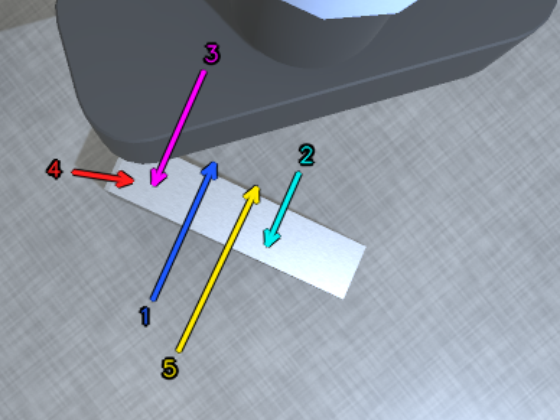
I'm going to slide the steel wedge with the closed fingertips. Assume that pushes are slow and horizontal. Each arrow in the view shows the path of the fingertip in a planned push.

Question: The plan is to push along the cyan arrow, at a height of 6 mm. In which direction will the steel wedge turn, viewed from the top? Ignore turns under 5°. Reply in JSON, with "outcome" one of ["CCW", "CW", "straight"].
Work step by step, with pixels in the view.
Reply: The push goes from [298, 173] to [267, 244].
In the view, it goes mostly down.
The center of mass is at [207, 206].
The push's line passes right of the center of mass.
Pushing down, right of the center of mass, turns it clockwise.
Answer: {"outcome": "CW"}
